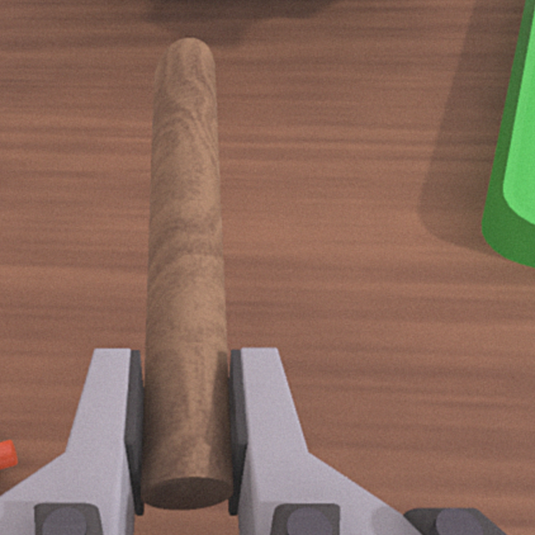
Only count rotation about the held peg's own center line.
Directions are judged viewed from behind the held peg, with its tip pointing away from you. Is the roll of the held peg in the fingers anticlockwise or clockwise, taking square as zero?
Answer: Clockwise
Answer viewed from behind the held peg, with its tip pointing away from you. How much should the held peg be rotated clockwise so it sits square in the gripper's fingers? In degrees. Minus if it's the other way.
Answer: -13
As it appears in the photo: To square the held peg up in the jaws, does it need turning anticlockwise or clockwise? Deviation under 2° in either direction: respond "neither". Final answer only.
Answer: Anticlockwise
